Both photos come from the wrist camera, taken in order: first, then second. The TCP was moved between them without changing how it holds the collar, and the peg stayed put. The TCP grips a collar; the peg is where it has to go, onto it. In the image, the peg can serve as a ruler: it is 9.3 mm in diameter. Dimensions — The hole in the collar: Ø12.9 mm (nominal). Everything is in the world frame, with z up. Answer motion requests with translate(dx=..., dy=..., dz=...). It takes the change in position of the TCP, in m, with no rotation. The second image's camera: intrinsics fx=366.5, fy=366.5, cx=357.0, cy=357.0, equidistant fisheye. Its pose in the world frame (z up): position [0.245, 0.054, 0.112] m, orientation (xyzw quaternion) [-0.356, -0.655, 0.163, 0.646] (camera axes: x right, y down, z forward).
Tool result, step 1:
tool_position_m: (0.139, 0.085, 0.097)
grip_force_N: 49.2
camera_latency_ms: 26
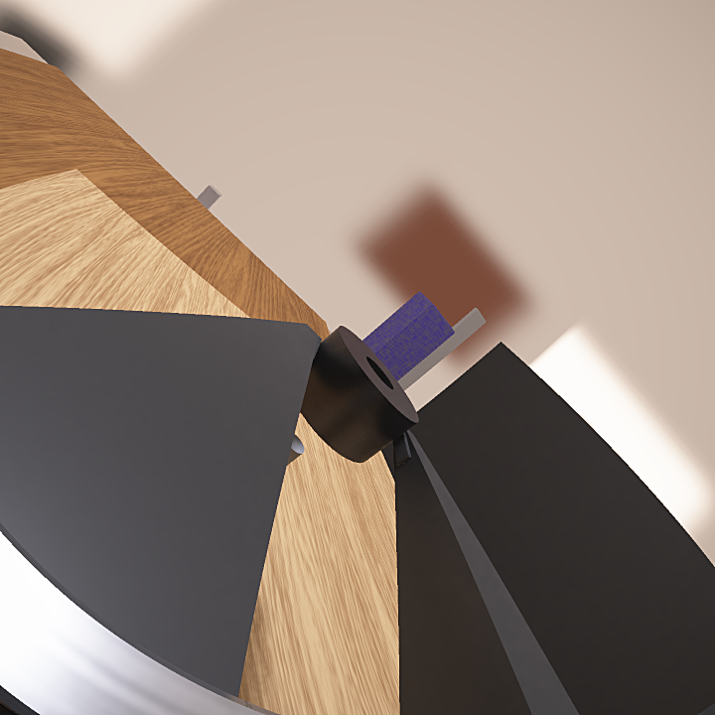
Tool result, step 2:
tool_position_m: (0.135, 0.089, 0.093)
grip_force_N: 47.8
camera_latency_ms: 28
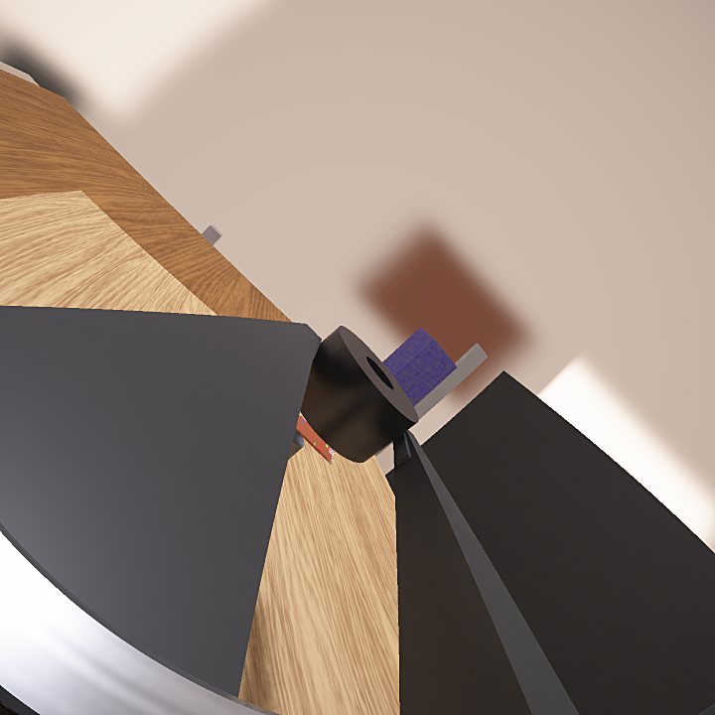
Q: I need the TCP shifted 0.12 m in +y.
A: translate(dx=0.000, dy=0.120, dz=0.000)

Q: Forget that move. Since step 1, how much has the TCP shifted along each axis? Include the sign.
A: (-0.004, 0.004, -0.004)

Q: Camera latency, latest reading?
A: 28 ms
